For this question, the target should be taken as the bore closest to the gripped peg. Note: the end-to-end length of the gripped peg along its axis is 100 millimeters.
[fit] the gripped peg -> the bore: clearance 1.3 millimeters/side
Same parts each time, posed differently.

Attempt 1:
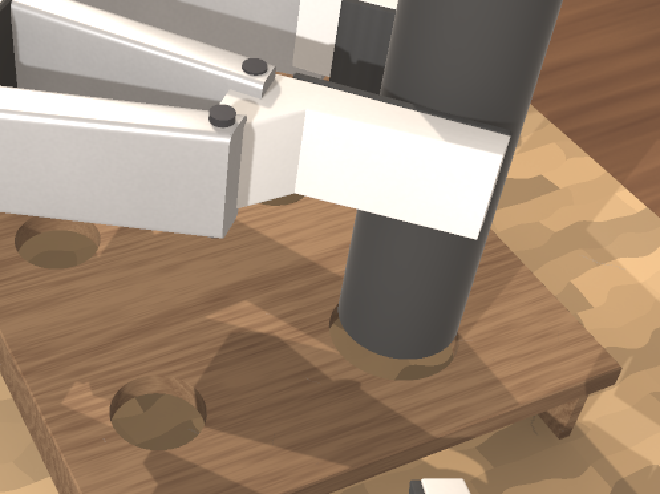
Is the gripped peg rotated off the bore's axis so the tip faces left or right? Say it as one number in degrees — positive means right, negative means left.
0

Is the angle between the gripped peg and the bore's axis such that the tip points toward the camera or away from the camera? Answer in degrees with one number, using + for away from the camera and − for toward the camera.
0

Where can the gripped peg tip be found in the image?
[398, 314]

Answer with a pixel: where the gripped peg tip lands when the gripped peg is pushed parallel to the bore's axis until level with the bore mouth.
[393, 331]

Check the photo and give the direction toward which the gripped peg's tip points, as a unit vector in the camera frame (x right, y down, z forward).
[-0.03, 0.65, 0.76]

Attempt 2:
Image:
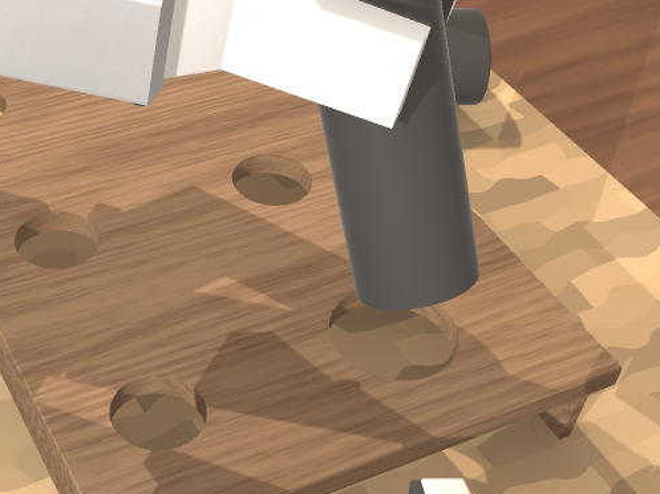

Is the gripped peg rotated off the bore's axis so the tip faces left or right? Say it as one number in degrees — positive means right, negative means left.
22

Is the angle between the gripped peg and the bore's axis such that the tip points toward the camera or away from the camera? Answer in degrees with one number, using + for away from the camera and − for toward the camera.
-16

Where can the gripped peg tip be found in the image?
[417, 281]

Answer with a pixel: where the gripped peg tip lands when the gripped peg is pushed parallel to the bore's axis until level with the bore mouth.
[405, 325]

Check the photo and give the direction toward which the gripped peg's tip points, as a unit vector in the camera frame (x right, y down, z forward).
[0.25, 0.85, 0.46]

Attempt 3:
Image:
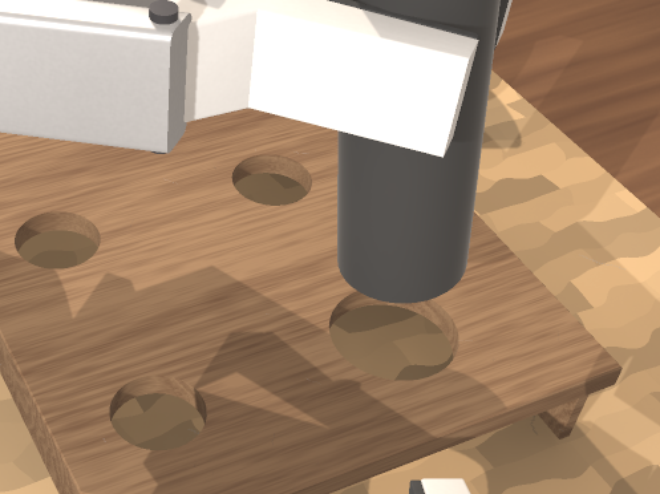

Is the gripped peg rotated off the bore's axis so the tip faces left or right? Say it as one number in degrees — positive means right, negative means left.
7

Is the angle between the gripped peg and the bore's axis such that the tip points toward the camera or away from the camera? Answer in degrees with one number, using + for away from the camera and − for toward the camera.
2

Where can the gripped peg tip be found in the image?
[401, 257]

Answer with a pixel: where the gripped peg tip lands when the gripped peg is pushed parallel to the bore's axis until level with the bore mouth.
[382, 334]

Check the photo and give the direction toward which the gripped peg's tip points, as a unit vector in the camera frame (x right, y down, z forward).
[0.10, 0.64, 0.76]

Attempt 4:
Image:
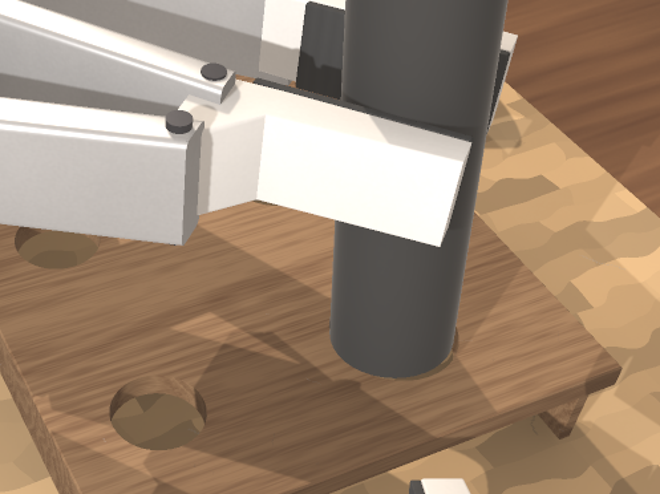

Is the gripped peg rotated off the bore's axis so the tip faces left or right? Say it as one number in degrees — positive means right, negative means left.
6

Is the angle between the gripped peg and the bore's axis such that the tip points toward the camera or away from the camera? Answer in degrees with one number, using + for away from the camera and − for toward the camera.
-1

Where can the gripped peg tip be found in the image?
[391, 334]

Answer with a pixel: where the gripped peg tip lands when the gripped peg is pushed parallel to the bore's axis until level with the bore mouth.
[387, 349]

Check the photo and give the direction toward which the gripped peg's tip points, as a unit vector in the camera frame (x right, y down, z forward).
[0.06, 0.68, 0.73]

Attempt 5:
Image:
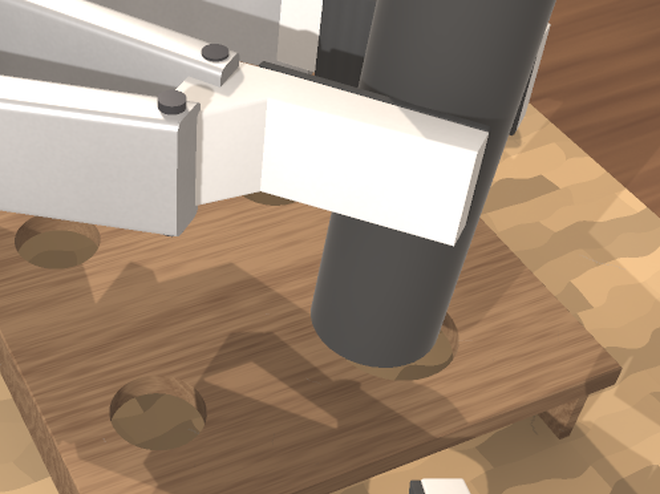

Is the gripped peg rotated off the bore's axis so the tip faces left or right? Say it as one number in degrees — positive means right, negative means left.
-2

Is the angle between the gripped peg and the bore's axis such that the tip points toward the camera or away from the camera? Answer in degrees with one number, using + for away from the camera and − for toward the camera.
1

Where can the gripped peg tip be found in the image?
[374, 318]

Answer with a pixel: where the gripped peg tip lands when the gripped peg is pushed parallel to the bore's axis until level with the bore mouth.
[362, 370]

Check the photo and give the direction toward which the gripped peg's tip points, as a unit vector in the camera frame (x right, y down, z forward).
[-0.06, 0.63, 0.78]

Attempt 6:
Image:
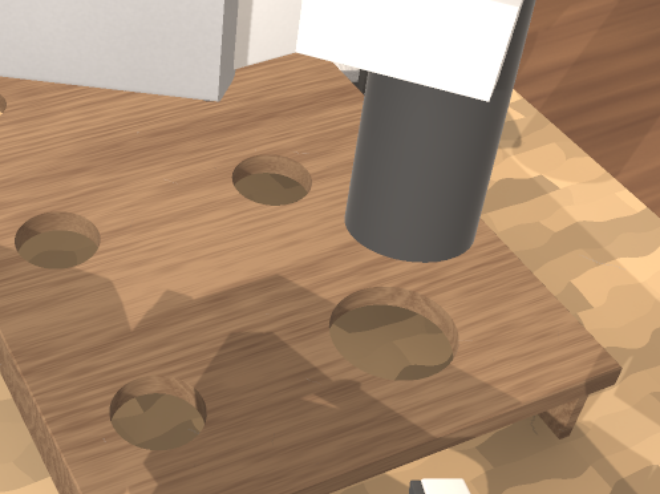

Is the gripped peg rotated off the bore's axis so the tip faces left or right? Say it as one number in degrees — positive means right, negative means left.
2

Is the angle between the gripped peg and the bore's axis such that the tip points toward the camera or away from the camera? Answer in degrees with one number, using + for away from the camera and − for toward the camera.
-8

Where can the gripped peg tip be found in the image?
[409, 225]

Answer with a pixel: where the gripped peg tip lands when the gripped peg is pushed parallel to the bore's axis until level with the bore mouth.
[384, 328]

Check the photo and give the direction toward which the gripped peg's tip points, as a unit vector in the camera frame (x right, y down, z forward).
[-0.05, 0.75, 0.66]

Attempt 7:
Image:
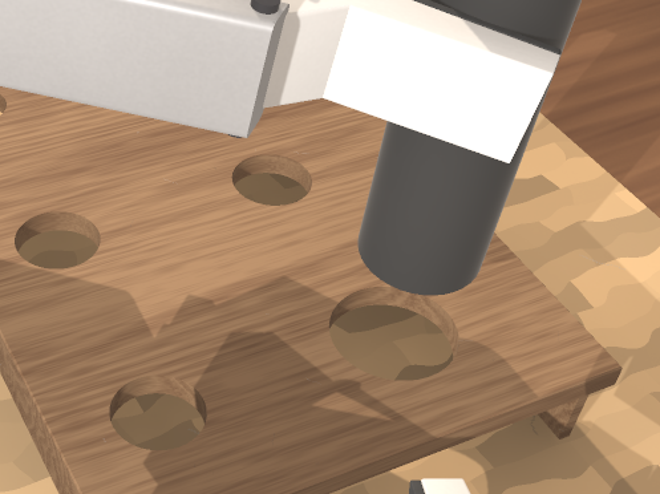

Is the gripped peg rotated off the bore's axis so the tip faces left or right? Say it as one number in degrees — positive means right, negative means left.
-2

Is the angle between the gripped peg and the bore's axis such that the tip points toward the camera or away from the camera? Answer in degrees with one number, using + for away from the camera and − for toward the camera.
2

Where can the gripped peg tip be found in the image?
[419, 249]

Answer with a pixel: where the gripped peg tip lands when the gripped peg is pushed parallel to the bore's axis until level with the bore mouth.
[402, 315]

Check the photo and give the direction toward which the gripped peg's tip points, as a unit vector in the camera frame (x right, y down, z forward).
[-0.06, 0.61, 0.79]

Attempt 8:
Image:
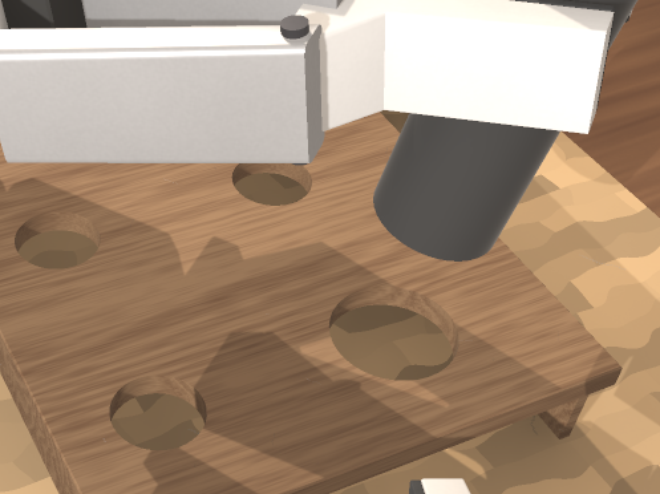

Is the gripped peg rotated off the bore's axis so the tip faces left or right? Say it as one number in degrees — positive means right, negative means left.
-10

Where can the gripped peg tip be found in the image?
[435, 214]

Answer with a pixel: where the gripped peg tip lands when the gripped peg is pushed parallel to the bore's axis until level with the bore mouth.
[406, 323]

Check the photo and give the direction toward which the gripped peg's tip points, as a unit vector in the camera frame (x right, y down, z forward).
[-0.21, 0.61, 0.77]
